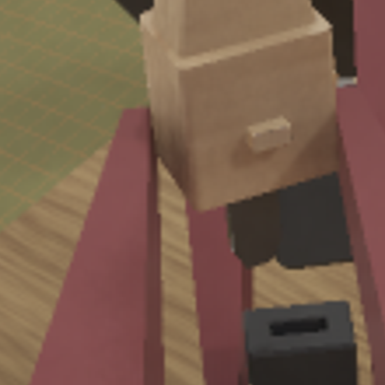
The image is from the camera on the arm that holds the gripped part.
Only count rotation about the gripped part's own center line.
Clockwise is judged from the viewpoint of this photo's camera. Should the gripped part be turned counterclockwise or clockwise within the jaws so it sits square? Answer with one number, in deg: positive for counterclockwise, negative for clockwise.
-19
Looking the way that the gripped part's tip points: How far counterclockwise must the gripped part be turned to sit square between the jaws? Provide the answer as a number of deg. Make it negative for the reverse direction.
-19
